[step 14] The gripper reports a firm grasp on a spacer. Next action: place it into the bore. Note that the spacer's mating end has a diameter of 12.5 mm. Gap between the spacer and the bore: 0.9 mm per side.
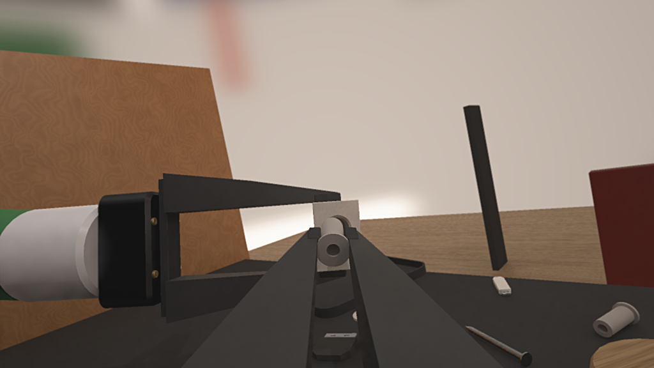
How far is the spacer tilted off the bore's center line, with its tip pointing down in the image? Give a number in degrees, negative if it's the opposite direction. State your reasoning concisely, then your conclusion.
Tip at (332,228)
30 mm back along its center line: (333,247)
If it were straight, that would be at (335,229)
The difference has a component of 18.9 px down in the image
At about 2.07 px/mm, that's 18.9 / 2.07 = 9.1 mm
Its back end leans asin(9.1 / 30) = 18° that way, so its tip points up in the image
=> -18
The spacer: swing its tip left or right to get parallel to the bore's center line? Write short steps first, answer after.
Tip at (332,228)
30 mm back along its center line: (333,247)
If it were straight, that would be at (335,229)
The difference has a component of 2.0 px left
At about 2.04 px/mm, that's 2.0 / 2.04 = 1.0 mm
Its back end leans asin(1.0 / 30) = 2° that way, so its tip points right
=> Left
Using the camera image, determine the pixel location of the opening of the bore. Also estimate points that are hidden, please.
(337,228)
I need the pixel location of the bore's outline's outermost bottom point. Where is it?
(337,240)
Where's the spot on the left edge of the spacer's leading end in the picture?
(321,227)
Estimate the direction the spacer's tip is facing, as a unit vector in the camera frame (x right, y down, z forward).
[-0.01, -0.20, 0.98]
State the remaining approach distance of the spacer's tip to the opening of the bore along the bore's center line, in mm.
Can't tell exactly from nearly end-on: probably 4 to 26 mm. A side view would settle it.
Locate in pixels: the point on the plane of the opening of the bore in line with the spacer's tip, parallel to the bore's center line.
(330,227)
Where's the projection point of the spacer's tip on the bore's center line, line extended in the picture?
(339,229)
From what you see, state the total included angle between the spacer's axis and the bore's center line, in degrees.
18 degrees
